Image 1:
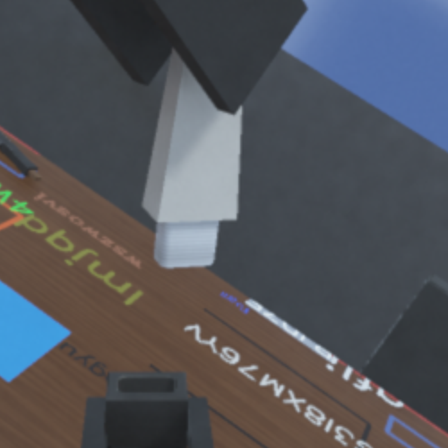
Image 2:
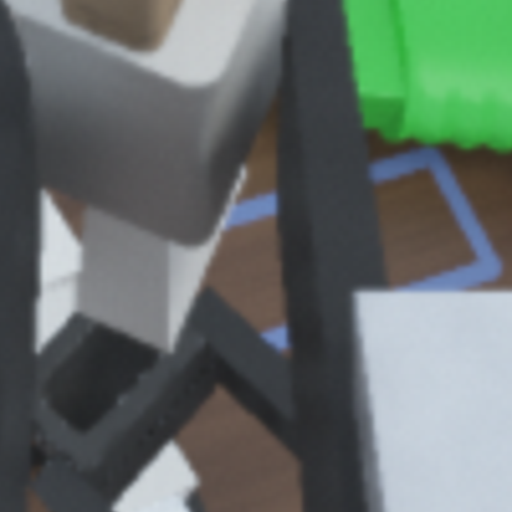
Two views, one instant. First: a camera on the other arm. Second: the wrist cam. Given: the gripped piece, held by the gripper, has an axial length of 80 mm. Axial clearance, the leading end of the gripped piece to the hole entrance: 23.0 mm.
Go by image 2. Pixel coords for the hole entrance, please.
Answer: (103, 366)
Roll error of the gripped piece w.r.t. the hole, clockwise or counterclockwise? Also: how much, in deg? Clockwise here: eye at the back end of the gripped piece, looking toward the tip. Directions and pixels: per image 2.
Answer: 20° counterclockwise
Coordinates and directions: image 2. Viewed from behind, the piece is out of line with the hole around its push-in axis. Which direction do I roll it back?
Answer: Clockwise
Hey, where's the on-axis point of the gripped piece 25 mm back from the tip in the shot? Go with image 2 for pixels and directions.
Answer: (160, 158)
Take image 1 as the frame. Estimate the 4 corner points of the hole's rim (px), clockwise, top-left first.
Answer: (118, 376), (175, 376), (176, 391), (117, 391)
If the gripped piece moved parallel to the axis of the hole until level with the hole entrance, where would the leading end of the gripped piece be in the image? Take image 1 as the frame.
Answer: (181, 392)
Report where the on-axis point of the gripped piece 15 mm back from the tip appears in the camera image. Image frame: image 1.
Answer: (194, 168)
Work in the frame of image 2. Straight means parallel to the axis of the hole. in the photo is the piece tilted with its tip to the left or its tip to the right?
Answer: left
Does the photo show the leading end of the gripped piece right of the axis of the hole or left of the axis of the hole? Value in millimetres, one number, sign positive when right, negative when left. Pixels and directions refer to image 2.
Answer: 5.7
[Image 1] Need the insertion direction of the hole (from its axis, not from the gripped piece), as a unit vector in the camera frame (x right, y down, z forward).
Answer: [0.00, 0.94, 0.34]
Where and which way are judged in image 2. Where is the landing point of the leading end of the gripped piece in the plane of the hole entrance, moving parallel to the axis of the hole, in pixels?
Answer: (179, 332)
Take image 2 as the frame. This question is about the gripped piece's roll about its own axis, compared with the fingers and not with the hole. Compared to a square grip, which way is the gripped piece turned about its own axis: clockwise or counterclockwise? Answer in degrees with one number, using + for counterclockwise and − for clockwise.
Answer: -24
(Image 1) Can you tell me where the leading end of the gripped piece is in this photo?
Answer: (183, 261)
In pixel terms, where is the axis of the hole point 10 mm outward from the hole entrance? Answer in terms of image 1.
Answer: (146, 329)
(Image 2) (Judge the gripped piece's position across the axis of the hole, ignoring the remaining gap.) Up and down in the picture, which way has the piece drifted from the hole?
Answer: Up
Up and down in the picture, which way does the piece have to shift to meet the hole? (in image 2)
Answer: Down
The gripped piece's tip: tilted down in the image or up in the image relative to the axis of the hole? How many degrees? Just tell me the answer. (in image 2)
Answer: 4° down
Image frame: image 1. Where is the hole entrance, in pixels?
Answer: (146, 383)
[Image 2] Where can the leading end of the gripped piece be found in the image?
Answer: (161, 272)
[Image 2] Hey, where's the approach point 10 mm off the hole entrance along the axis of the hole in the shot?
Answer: (92, 342)
